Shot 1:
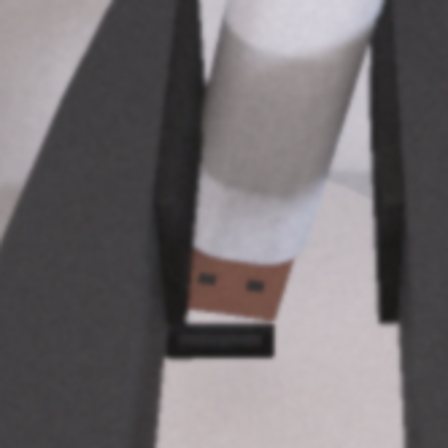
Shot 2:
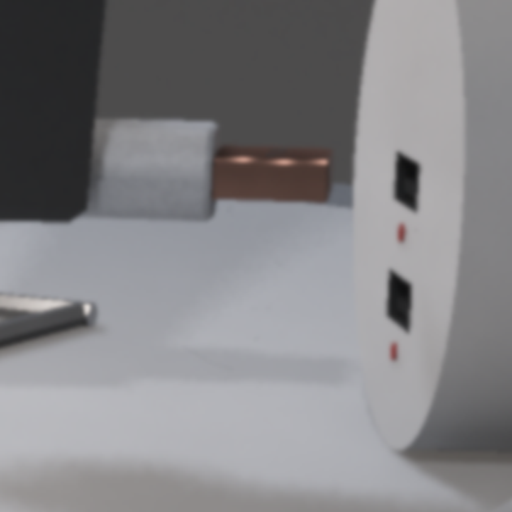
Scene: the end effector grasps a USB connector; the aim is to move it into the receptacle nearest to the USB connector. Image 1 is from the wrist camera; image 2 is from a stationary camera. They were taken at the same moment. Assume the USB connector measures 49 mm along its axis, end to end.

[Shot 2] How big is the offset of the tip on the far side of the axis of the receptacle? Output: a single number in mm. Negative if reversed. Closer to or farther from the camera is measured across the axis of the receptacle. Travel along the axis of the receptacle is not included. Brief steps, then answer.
Shot 2: tip at [331, 175], receptacle at [406, 181]
Shot 1: tip at [223, 300], receptacle at [220, 340]
Let g be the gap along the axis, d the offset away from shot 2's camera, and s the offset downward in shot 2
s ≈ -0.5 mm
In shot 2 it looks 7.7 mm out along the axis: 0.98 g + 0.2 d = 7.7
In shot 1 it looks 0.6 mm across the axis (right is positive): 1.0 d - 0.01 s = 0.6
Solving: g = 7.7 mm, d = 0.6 mm
Final answer: 0.6
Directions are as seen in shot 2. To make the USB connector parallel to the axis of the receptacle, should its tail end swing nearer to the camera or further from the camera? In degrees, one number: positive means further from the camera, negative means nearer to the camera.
-12
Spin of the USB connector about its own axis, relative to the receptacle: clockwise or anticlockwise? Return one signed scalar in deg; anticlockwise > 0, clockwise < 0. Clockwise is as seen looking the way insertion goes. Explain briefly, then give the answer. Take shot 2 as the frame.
Across its tip, its midline runs from [330, 196] to [332, 154]
Matched to the receptacle, that would run from [330, 196] to [332, 154]
So it's rolled about 0°
Final answer: 0
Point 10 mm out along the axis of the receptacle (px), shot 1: [216, 284]
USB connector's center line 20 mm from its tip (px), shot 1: [256, 175]
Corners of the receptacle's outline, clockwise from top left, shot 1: [167, 323], [276, 322], [275, 359], [163, 359]
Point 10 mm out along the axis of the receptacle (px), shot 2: [310, 180]
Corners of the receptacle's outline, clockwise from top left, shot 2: [396, 149], [420, 163], [417, 214], [393, 198]
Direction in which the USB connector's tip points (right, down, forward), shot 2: [0.96, 0.05, -0.26]
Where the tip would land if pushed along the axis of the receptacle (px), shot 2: [405, 176]
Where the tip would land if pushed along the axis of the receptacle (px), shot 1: [226, 343]
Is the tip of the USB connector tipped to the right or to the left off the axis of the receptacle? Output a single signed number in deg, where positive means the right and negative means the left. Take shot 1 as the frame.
-12
